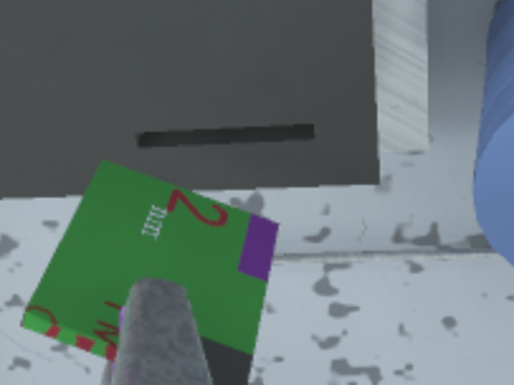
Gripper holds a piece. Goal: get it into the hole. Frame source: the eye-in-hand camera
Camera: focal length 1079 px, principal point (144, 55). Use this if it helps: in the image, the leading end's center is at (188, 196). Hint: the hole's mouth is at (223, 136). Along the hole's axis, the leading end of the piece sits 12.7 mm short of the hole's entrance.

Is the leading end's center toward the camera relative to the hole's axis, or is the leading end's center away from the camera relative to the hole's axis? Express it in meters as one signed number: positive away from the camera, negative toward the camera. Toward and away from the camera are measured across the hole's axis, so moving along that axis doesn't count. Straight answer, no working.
0.0005
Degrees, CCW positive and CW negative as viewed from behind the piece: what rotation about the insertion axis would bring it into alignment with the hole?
22.9°
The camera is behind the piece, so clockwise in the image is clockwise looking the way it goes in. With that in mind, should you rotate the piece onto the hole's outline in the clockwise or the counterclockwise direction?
Rotate it in the counterclockwise direction.
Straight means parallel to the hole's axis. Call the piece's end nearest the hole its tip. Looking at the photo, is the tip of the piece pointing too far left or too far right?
It's pointing too far right.
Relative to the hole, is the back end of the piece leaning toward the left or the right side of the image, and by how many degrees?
Toward the left side, 6.4 degrees
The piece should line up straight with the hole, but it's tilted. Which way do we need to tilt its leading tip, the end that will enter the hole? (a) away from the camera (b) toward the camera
b
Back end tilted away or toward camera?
toward
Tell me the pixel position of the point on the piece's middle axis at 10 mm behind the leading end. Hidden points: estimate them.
(173, 240)
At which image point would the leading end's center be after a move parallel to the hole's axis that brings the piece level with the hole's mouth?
(195, 135)
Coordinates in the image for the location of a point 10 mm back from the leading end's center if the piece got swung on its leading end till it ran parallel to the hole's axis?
(181, 251)
